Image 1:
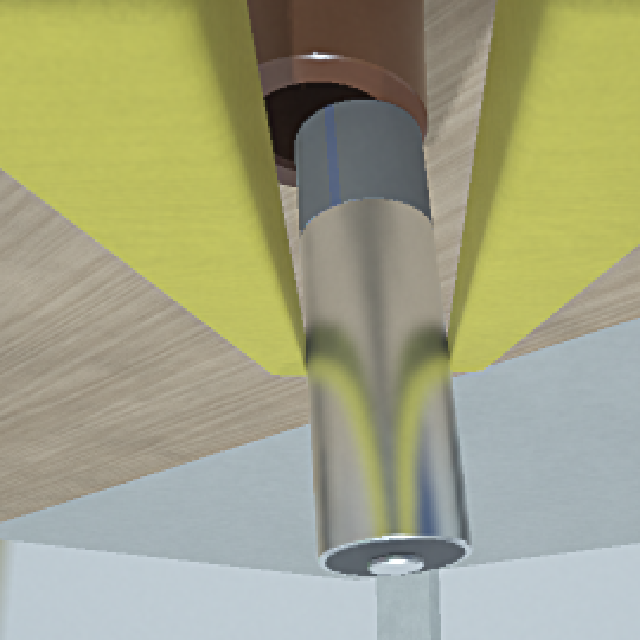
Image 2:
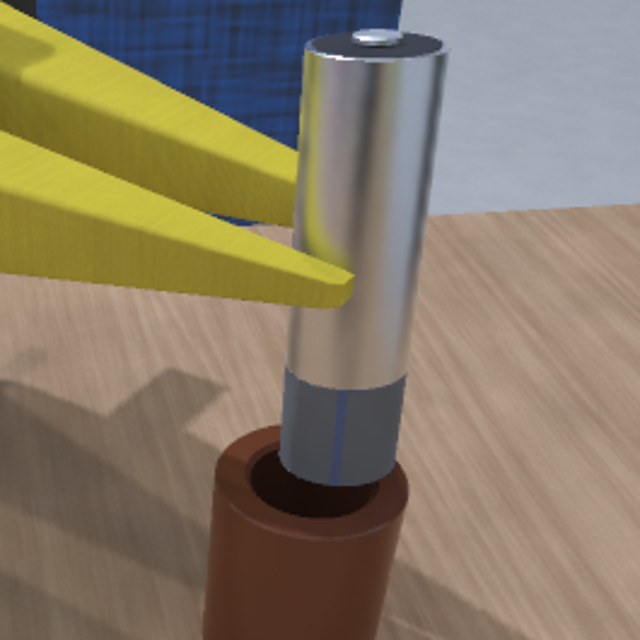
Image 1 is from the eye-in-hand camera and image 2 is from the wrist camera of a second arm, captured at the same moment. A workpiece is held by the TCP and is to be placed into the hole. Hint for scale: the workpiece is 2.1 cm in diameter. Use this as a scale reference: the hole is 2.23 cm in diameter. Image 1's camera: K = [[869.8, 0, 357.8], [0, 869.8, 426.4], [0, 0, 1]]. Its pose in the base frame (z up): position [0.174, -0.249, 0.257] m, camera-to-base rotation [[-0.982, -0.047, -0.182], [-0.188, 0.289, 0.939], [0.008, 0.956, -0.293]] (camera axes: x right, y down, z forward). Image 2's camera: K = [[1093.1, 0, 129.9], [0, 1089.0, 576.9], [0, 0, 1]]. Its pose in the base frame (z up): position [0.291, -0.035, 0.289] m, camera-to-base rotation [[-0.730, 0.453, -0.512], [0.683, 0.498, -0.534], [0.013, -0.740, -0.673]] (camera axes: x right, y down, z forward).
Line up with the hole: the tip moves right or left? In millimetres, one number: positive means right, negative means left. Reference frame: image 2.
-3.9
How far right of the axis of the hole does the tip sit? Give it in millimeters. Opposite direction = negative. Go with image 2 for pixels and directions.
3.9
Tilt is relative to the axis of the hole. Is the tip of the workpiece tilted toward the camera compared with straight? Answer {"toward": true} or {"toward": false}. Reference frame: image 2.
{"toward": true}
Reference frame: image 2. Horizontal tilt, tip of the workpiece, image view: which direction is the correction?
Left
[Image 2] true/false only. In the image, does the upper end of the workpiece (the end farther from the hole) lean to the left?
true
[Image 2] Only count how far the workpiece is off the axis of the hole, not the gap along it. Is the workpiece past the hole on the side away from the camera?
Yes
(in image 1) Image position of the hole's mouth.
(320, 131)
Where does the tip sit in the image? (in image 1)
(358, 143)
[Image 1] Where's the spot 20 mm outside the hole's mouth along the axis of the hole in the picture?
(320, 240)
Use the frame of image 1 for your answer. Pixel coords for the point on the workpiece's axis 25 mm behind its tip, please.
(369, 273)
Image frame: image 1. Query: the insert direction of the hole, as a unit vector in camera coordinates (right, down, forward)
[-0.01, -0.96, 0.29]
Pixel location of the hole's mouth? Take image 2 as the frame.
(311, 476)
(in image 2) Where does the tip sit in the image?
(336, 458)
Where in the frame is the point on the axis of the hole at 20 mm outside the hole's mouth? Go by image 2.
(326, 382)
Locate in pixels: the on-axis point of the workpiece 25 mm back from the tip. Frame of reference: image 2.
(348, 331)
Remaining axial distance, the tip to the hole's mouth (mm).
1.2 mm
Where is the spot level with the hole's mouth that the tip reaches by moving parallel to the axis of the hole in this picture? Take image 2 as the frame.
(335, 463)
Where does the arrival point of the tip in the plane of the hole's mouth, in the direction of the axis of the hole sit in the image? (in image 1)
(358, 137)
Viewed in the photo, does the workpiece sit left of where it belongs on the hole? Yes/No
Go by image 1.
No
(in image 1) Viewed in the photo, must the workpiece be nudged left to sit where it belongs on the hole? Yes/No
Yes
